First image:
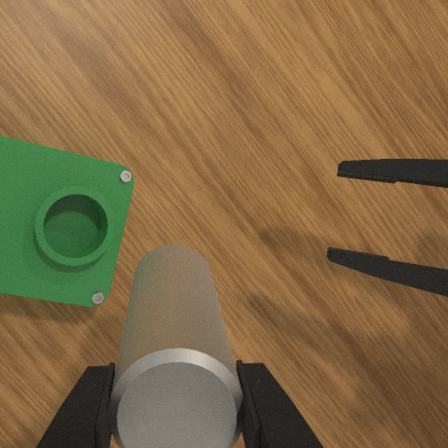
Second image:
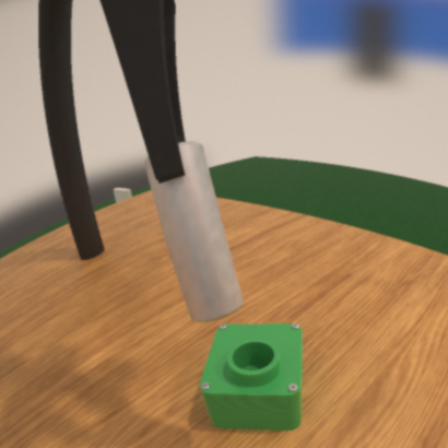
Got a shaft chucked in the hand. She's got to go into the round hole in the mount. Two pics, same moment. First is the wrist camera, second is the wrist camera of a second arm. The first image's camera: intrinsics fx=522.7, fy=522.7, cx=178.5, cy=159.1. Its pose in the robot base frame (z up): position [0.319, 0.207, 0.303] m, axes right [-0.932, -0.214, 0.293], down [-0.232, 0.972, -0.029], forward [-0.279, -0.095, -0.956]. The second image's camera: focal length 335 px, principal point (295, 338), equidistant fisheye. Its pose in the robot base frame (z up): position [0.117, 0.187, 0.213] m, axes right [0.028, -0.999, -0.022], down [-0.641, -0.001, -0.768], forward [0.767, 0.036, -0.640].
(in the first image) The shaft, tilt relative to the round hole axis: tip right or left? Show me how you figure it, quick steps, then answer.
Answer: Tip at (172, 280)
50 mm back along its center line: (174, 341)
If it were straight, that would be at (222, 314)
The difference has a component of 45.5 px left
At about 3.39 px/mm, that's 45.5 / 3.39 = 13.4 mm
Its tail end leans asin(13.4 / 50) = 16° that way, so its tip points right
So: Right
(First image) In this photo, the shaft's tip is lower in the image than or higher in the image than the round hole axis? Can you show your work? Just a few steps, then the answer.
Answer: Tip at (172, 280), round hole at (76, 226)
Gap along the axis ≈ 60.5 mm
Pushed straight in, it lands at (137, 256)
Its miss has a component of 32.8 px down in the image
Scale that way ≈ 2.11 px/mm
Offset = 32.8 / 2.11 = 15.5 mm
So: Lower
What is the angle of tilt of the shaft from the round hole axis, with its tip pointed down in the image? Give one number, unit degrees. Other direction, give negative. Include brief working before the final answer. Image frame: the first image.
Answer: Tip at (172, 280)
50 mm back along its center line: (174, 341)
If it were straight, that would be at (222, 314)
The difference has a component of 24.7 px down in the image
At about 3.6 px/mm, that's 24.7 / 3.6 = 6.9 mm
Its tail end leans asin(6.9 / 50) = 8° that way, so its tip points up in the image
So: -8
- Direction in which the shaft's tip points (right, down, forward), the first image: [-0.02, -0.11, 0.99]
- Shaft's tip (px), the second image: (217, 311)
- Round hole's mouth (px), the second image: (253, 355)
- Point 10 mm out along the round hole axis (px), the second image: (251, 344)
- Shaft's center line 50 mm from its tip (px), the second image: (190, 219)
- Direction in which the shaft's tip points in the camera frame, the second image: [0.21, 0.88, 0.43]
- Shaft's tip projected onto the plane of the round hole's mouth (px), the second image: (234, 389)
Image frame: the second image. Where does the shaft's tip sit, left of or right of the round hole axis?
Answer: Left
